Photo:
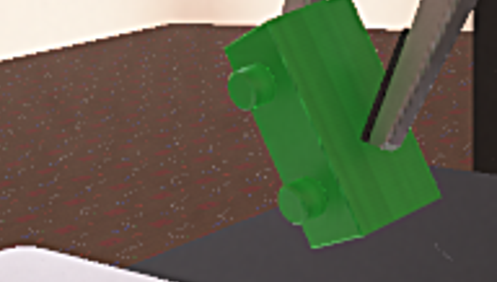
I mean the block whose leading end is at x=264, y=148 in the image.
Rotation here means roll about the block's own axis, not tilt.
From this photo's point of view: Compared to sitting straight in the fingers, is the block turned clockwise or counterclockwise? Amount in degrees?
29° counterclockwise
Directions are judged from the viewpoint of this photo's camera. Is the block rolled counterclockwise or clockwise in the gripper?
Counterclockwise
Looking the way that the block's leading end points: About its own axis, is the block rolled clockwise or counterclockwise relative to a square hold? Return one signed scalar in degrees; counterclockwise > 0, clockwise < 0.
-29
